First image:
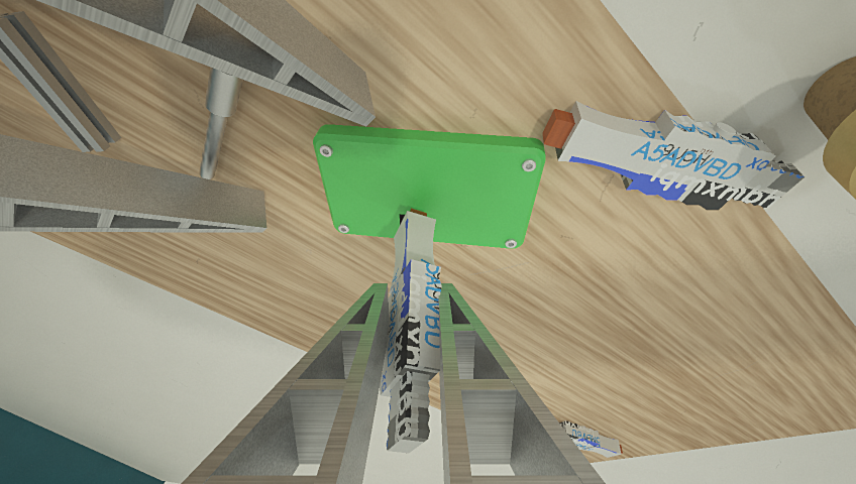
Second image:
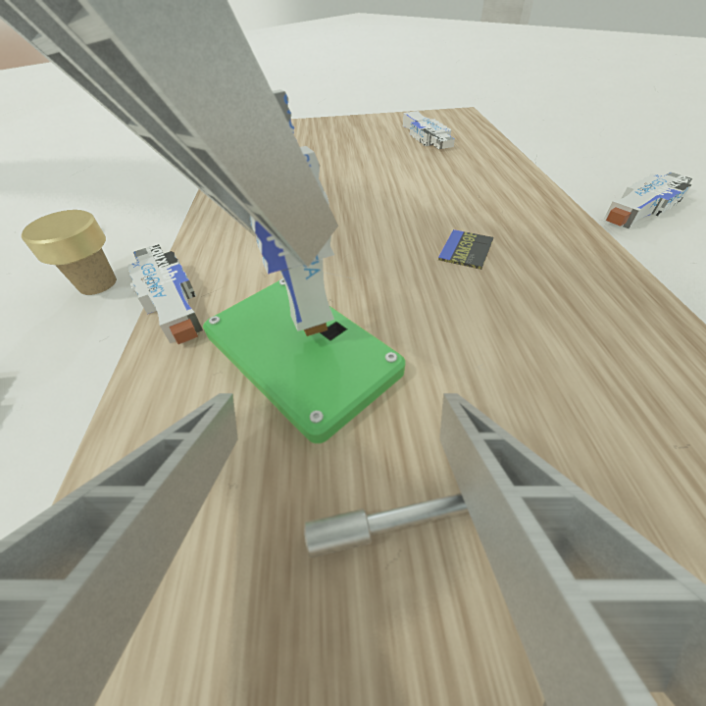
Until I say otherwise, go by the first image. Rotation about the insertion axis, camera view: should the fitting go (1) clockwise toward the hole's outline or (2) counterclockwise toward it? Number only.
2
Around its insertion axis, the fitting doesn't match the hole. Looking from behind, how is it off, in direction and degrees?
Clockwise by 22°
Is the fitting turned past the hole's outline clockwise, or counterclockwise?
clockwise
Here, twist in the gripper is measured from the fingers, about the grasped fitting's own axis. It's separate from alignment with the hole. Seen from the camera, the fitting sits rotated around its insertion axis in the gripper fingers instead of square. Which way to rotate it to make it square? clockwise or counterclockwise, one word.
counterclockwise
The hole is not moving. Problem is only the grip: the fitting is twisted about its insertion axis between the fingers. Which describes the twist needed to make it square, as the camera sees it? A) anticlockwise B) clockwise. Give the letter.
A
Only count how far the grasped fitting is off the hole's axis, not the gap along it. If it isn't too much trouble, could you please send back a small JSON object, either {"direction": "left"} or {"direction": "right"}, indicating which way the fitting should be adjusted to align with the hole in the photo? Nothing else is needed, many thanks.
{"direction": "left"}
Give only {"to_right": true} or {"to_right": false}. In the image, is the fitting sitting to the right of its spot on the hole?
{"to_right": true}
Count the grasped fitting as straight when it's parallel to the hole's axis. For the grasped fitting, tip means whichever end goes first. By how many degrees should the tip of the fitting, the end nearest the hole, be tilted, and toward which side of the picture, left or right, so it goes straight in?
7° to the right
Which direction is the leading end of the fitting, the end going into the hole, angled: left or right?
left
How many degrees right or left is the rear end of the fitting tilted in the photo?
7° right.
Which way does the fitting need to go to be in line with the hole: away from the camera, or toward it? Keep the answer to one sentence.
It needs to go away from the camera.
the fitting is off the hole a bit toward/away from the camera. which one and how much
toward, 7.5 mm
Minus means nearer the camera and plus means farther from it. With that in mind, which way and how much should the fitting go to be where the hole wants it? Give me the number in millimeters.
+7.5 mm
